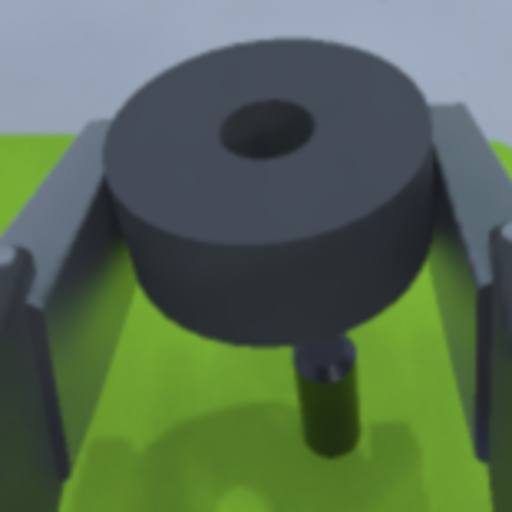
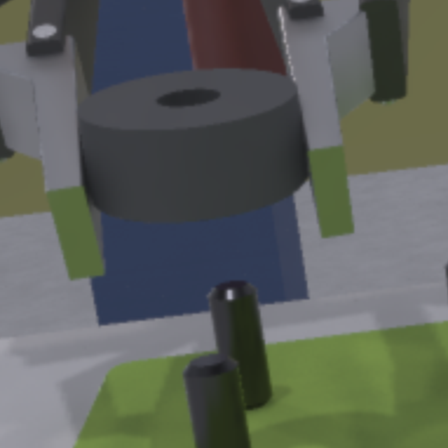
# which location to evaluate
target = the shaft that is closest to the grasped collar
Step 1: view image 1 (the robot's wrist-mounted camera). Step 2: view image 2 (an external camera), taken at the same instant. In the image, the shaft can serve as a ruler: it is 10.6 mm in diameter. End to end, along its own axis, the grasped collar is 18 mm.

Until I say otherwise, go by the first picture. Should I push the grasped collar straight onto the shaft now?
Not yet. Tilt the grasped collar's back end 6° towards the camera, pivoting on its lower end. Shift the grasped collar 4.1 mm right and 3.2 mm away from the camera. Then push it straight on.

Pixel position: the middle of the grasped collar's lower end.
x=282, y=232

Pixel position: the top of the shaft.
x=323, y=348

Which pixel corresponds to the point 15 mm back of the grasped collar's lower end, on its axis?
x=269, y=144

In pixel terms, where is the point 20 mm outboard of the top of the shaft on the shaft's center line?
x=315, y=271

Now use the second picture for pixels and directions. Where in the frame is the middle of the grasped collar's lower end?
x=201, y=186

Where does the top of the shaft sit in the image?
x=208, y=359

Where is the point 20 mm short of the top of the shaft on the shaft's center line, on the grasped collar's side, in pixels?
x=192, y=260

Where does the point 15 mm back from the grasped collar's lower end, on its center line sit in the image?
x=190, y=110

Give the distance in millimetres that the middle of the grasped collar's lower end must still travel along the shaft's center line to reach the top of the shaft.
33.2 mm

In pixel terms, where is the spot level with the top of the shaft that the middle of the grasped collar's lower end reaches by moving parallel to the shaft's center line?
x=228, y=351

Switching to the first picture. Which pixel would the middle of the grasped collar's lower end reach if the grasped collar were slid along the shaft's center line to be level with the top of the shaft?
x=300, y=368

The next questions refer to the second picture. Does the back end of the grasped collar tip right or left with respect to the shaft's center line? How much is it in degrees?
Right, 1°

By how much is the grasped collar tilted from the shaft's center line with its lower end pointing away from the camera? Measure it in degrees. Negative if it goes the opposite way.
6

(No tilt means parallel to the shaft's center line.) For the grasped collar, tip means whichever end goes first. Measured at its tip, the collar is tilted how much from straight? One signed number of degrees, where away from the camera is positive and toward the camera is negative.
+6°
